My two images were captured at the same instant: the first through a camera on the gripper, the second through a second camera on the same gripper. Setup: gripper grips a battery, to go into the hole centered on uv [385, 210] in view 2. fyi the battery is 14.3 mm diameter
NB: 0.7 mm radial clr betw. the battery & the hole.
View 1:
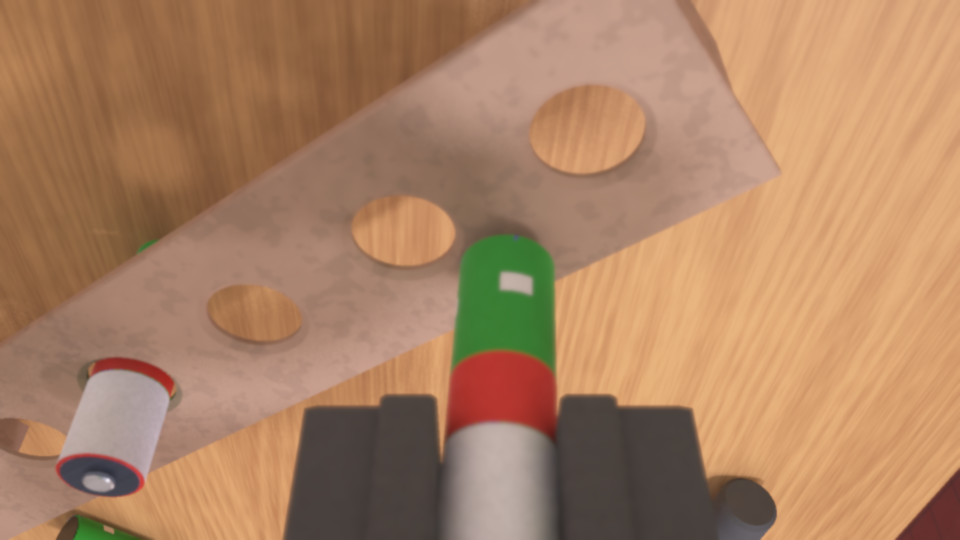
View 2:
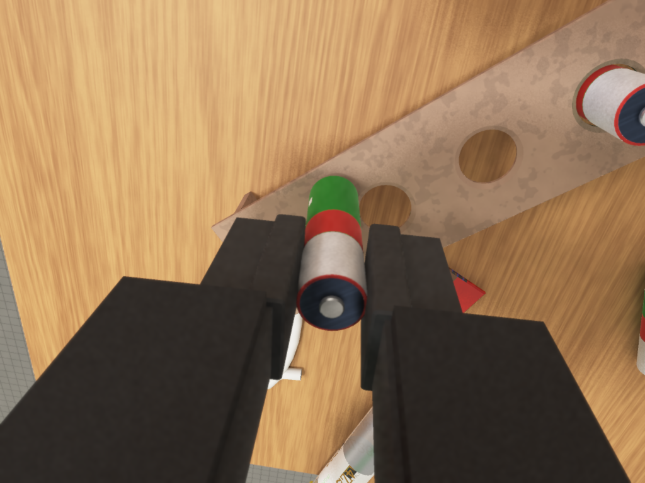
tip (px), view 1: (507, 267)
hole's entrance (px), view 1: (402, 239)
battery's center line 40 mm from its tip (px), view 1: (498, 507)
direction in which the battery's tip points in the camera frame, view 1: [0.05, -0.71, 0.70]
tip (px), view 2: (333, 197)
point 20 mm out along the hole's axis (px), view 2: (388, 243)
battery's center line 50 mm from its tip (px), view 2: (331, 305)
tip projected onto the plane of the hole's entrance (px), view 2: (334, 194)
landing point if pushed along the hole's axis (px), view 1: (507, 255)
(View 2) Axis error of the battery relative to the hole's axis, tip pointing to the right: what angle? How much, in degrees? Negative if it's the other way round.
-3
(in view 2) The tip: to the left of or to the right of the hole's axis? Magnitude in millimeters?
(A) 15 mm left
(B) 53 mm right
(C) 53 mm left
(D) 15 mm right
A
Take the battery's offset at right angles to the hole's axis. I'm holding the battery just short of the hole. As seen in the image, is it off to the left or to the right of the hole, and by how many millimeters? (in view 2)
To the left, 15 mm
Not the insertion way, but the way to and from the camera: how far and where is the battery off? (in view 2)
5 mm too close to the camera
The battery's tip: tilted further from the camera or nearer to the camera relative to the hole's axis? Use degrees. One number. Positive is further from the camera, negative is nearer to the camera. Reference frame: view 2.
-1
